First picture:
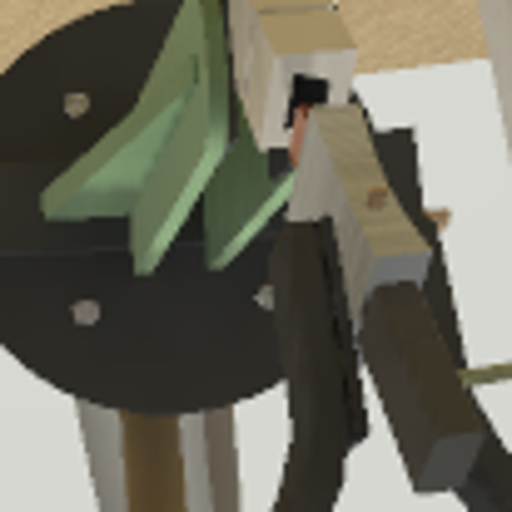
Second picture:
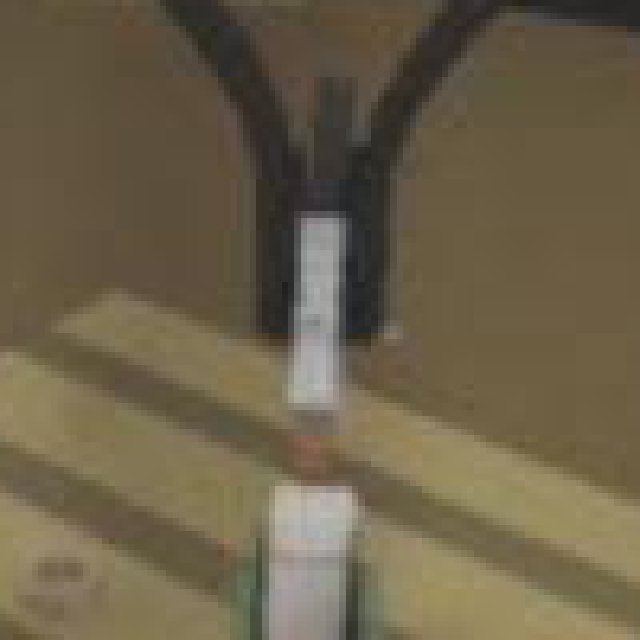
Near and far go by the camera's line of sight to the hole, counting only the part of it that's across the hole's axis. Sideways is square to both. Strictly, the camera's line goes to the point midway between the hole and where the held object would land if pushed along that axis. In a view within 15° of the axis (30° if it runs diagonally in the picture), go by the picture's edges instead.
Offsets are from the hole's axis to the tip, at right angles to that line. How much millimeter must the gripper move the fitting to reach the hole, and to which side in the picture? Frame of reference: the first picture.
1.1 mm to the right
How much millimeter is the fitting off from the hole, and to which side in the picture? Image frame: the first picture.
1.1 mm to the left
